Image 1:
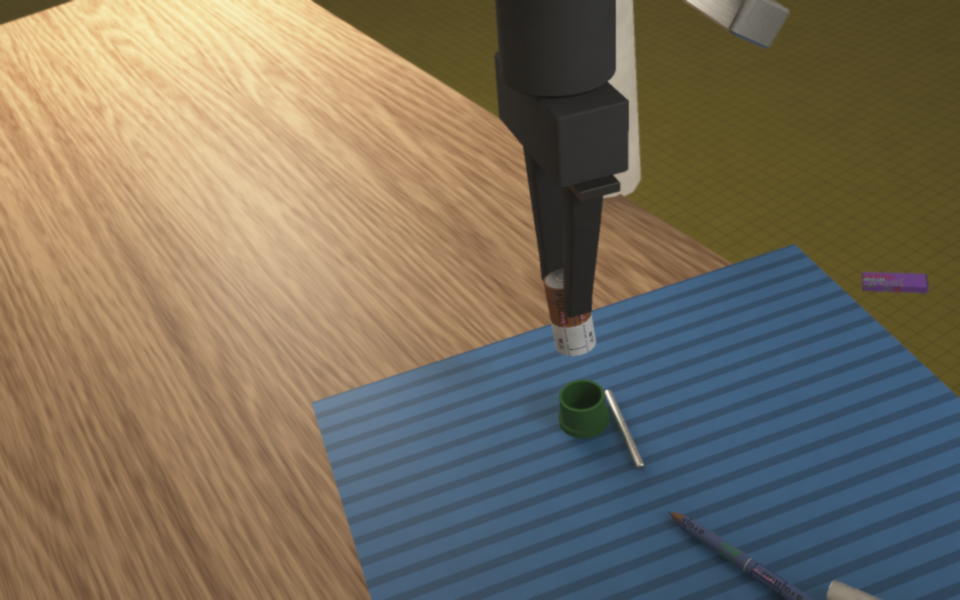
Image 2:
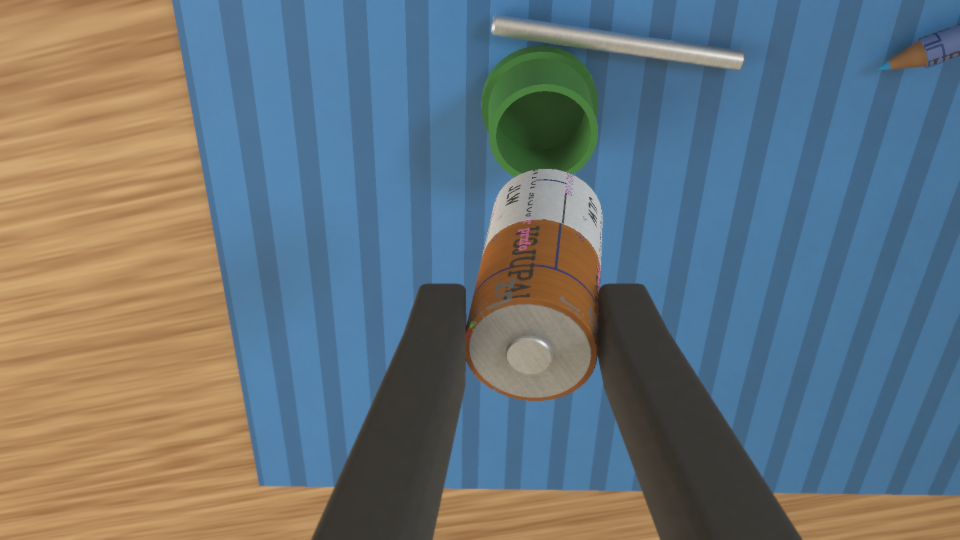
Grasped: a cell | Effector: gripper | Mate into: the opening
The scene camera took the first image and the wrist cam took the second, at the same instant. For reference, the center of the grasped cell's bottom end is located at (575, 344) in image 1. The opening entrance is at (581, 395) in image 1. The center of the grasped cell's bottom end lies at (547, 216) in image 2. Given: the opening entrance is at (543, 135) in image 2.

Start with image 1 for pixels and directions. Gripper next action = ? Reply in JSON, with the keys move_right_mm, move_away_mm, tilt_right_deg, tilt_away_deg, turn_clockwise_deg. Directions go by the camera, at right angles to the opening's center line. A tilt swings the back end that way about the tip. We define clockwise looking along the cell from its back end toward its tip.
{"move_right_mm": 0.4, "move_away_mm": -1.6, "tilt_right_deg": 3, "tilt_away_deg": -7, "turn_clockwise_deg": 0}
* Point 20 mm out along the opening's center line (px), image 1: (579, 373)
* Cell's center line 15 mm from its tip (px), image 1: (572, 325)
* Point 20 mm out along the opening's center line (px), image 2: (547, 169)
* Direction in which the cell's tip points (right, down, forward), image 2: [0.13, -0.58, 0.81]
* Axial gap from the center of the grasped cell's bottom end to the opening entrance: 43.7 mm
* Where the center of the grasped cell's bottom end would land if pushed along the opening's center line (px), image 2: (537, 135)
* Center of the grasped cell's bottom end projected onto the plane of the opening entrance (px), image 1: (580, 393)
